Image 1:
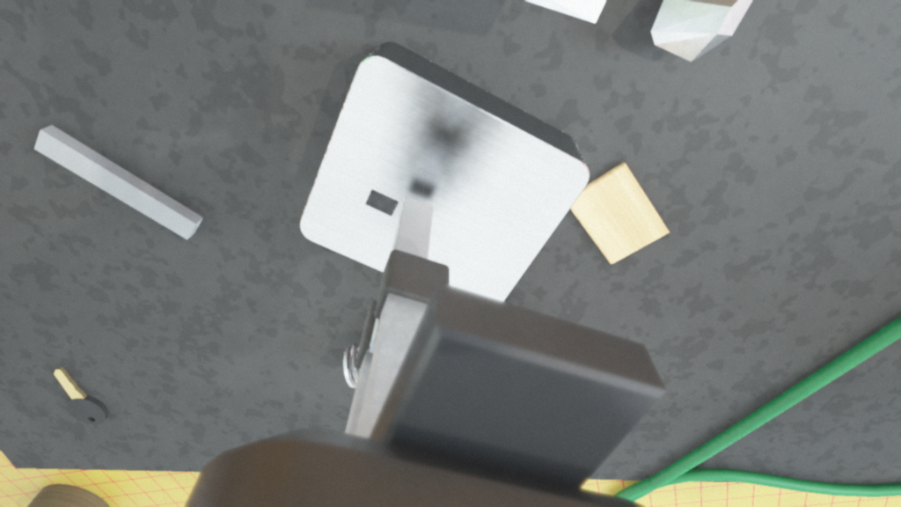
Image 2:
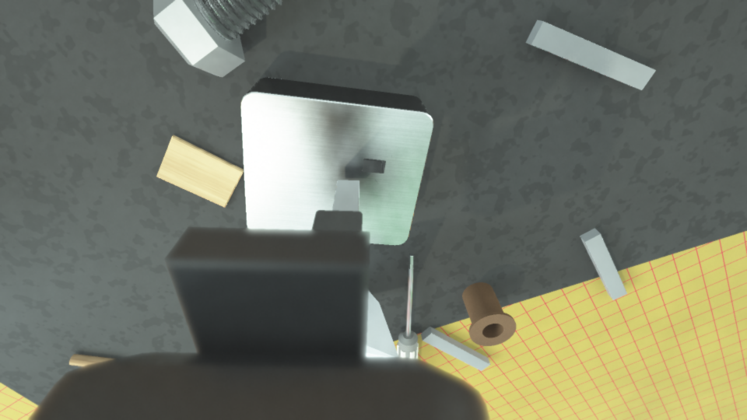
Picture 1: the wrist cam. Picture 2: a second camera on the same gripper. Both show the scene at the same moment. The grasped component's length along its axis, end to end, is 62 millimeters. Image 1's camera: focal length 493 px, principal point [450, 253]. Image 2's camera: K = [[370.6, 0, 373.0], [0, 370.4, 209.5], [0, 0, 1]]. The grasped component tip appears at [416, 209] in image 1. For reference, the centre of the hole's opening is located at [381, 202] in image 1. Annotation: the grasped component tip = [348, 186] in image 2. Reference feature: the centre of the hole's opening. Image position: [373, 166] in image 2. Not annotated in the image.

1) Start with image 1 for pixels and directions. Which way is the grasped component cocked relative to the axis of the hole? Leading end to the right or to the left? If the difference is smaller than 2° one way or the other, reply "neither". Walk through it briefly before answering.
Leading end at [416, 209]
20 mm back along its center line: [411, 243]
If it were straight, that would be at [408, 240]
The difference has a component of 3.3 px to the right
At about 3.45 px/mm, that's 3.3 / 3.45 = 1.0 mm
Its tail end leans asin(1.0 / 20) = 3° that way, so its leading end points to the left
Answer: Left
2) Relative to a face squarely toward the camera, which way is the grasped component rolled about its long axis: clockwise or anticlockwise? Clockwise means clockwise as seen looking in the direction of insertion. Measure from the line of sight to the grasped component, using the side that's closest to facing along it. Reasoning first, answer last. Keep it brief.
Across its leading end, its midline runs from [402, 204] to [430, 213]
Square to the camera, that would run from [401, 206] to [431, 211]
So it's rolled about 10° clockwise
Answer: Clockwise
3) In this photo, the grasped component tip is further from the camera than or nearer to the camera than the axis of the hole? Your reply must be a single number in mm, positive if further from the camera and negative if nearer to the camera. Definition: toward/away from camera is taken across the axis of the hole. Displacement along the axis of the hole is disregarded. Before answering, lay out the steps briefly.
Image 1: leading end at [416, 209], hole at [381, 202]
Image 2: leading end at [348, 186], hole at [373, 166]
Let g be the gap along the axis, d the offset away from image 1's camera, and s the offset to the right in image 1
s ≈ 11.6 mm
In image 1 it looks -2.5 mm out along the axis: 0.47 g + 0.88 d - 0.06 s = -2.5
In image 2 it looks 7.3 mm out along the axis: 0.43 g - 0.9 d - 0.13 s = 7.3
Solving: g = 7.6 mm, d = -6.1 mm
Answer: -6.1
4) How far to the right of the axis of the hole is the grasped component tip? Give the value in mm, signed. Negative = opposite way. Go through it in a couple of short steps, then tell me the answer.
Leading end at [416, 209], hole at [381, 202]
Gap along the axis ≈ 7.7 mm
Pushed straight in, it lands at [419, 198]
Its miss has a component of 34.4 px to the right
Scale that way ≈ 2.97 px/mm
Offset = 34.4 / 2.97 = 11.6 mm
Answer: 11.6
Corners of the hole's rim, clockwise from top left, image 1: [371, 188], [399, 201], [391, 216], [364, 204]
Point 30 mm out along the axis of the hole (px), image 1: [363, 248]
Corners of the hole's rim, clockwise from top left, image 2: [363, 158], [386, 160], [383, 173], [361, 171]
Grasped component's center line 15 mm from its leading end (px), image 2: [346, 202]
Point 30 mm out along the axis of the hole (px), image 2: [378, 199]
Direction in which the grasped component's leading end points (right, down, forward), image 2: [-0.01, -0.49, 0.87]
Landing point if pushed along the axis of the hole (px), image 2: [348, 178]
